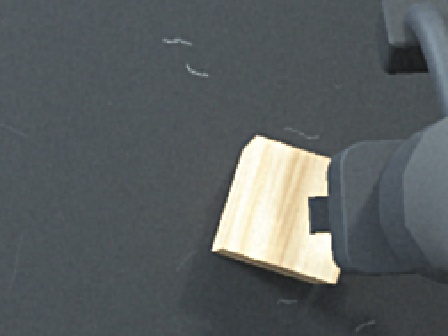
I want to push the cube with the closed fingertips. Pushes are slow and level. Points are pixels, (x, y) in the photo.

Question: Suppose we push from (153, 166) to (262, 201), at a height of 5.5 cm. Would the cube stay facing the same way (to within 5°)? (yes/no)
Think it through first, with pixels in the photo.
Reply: In the photo, it goes mostly right.
The center of mass is at (286, 213). Projected to the push's height, it's at (293, 210).
The push's line passes through the center of mass.
Pushing right, through the center of mass, slides it with almost no turn.
Answer: yes
